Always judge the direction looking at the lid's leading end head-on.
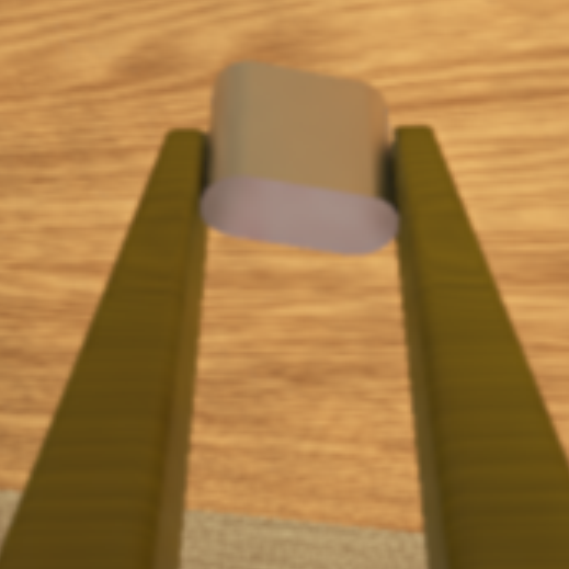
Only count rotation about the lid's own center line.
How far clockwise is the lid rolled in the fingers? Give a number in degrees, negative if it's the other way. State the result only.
-15
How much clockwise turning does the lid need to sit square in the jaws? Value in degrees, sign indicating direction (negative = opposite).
15
